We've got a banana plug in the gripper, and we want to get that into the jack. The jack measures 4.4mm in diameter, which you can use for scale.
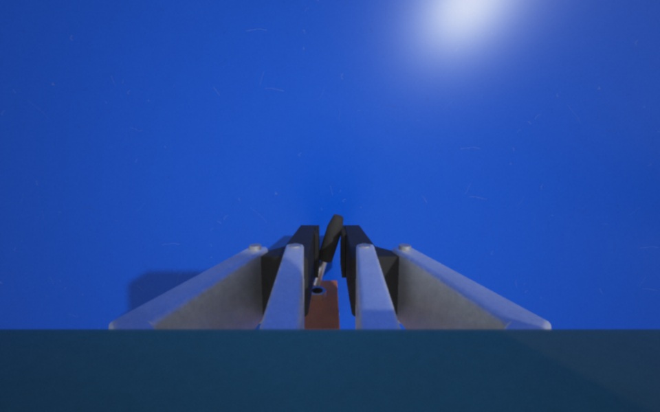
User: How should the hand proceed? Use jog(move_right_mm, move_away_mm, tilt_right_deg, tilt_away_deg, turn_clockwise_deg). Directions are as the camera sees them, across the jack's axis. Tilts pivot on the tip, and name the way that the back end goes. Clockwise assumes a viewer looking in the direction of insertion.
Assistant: jog(0.4, -3.4, -16, 5, 0)

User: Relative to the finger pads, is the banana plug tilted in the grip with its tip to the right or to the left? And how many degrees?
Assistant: Left, 16°

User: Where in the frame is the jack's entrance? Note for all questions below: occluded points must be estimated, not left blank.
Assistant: (317, 290)

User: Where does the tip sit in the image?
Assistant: (316, 285)

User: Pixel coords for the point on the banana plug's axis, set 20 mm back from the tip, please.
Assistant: (326, 255)

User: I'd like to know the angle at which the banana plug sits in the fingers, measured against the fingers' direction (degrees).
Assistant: 81°

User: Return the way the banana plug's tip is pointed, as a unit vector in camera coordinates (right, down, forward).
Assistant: [-0.28, 0.92, 0.27]

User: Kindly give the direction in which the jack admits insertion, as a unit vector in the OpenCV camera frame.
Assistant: [0.00, 0.98, 0.22]

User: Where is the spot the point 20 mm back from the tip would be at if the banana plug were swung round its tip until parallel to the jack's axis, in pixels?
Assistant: (316, 253)

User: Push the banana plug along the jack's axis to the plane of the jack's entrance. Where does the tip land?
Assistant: (316, 287)

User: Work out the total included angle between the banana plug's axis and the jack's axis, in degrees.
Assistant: 17°
